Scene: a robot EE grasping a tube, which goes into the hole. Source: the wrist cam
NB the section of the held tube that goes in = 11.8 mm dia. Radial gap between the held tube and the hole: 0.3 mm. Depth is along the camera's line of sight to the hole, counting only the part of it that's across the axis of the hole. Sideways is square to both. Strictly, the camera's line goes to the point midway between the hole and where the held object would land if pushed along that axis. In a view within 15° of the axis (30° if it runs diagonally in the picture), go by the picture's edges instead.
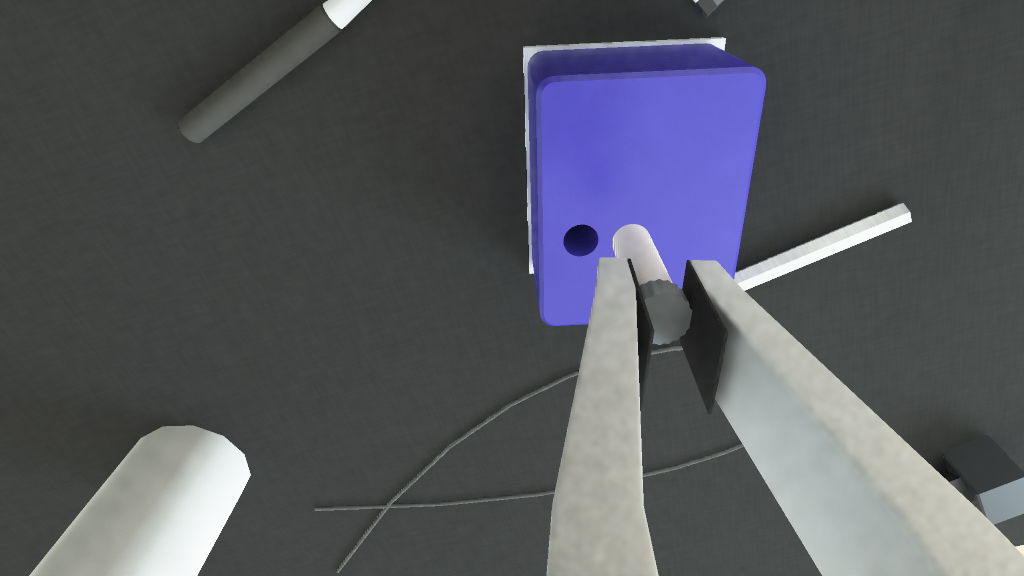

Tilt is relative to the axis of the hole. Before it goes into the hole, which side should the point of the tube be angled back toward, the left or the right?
It should be angled back toward the left.
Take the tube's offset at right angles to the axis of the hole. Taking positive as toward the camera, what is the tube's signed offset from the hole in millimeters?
+6.8 mm
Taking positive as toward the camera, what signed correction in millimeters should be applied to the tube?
-6.8 mm
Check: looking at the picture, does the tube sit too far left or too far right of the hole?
Too far right
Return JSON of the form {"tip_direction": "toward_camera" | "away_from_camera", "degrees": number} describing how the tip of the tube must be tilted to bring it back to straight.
{"tip_direction": "toward_camera", "degrees": 3}
